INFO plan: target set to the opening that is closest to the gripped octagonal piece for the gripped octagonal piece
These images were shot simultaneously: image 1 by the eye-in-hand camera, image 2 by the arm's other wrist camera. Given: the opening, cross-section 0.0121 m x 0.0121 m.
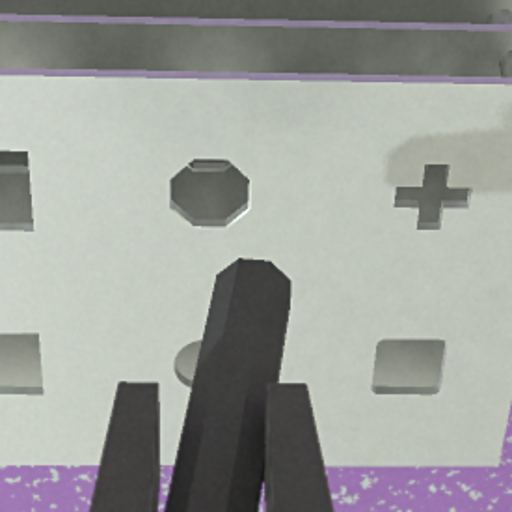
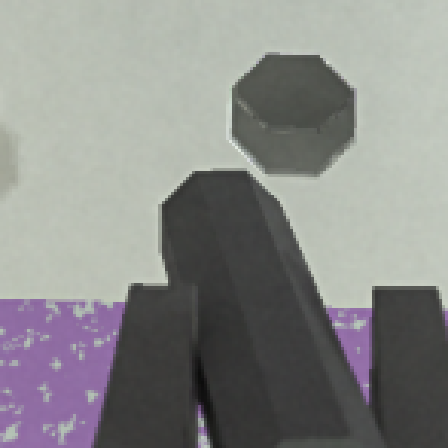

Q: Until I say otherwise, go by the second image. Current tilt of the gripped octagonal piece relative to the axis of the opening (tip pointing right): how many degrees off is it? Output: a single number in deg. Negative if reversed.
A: -8

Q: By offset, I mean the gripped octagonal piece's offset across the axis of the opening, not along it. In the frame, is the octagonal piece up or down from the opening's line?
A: It's down from the line in the frame.

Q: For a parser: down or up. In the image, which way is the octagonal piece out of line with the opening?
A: down
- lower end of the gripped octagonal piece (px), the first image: [253, 290]
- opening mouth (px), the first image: [210, 194]
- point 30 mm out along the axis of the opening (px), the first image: [213, 312]
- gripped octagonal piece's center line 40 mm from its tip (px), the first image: [216, 486]
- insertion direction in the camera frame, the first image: [-0.04, -0.68, 0.73]
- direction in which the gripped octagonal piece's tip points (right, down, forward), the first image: [0.11, -0.67, 0.73]
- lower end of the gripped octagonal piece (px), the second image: [220, 228]
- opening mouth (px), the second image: [291, 115]
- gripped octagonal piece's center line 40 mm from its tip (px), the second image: [275, 391]
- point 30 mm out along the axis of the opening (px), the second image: [285, 201]
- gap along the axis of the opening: 28.8 mm
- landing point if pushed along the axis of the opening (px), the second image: [233, 143]
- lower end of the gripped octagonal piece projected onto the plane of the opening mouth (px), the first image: [247, 178]

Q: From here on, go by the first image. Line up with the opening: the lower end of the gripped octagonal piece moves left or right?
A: left

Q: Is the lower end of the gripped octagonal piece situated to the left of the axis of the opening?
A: no
